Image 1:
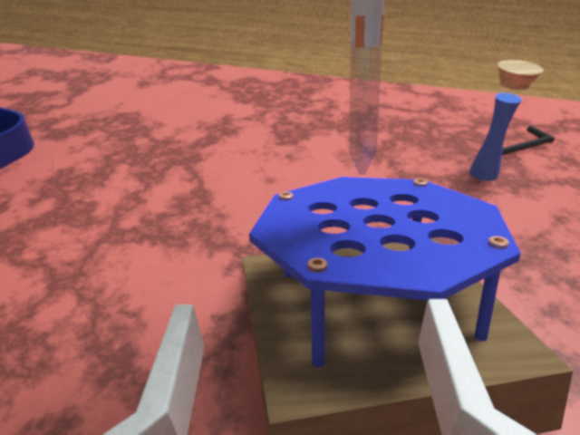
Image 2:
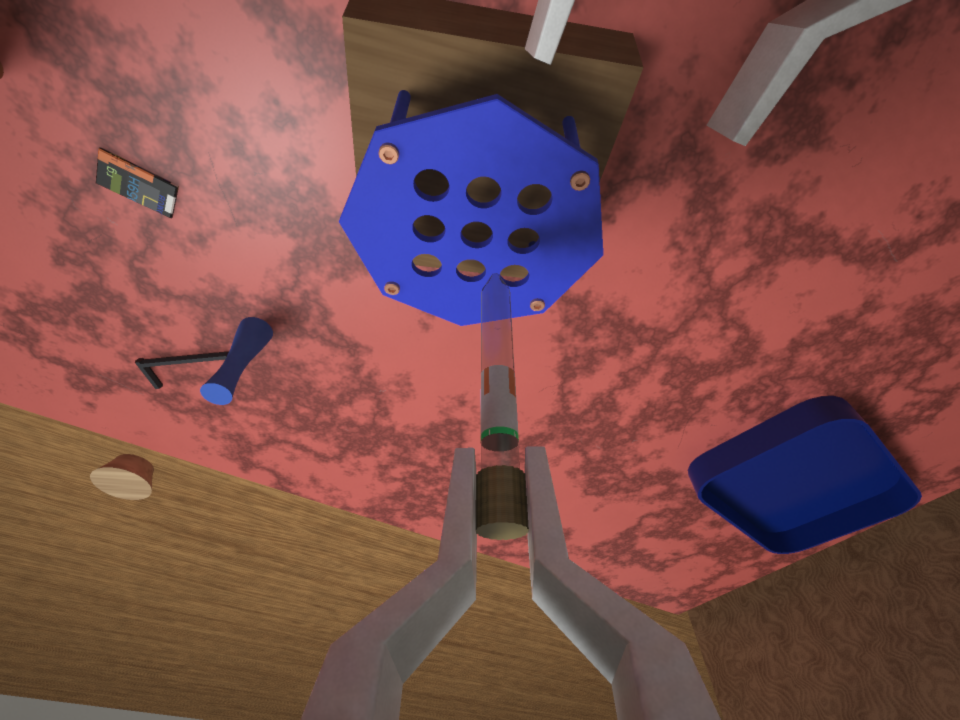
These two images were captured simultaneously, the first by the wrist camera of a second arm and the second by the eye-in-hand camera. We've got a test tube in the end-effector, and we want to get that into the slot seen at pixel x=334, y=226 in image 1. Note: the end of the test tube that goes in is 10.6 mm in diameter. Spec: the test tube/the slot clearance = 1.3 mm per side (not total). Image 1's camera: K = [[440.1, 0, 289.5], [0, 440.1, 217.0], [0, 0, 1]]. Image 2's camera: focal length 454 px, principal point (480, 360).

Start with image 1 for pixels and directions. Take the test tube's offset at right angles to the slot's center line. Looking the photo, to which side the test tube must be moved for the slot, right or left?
Left
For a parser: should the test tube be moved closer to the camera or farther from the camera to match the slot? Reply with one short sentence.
It should be moved closer to the camera.
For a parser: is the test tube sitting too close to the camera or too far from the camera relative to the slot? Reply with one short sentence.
It is too far from the camera.
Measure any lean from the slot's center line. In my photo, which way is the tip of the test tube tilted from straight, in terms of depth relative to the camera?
Away from the camera
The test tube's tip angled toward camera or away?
away
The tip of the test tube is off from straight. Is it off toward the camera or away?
away
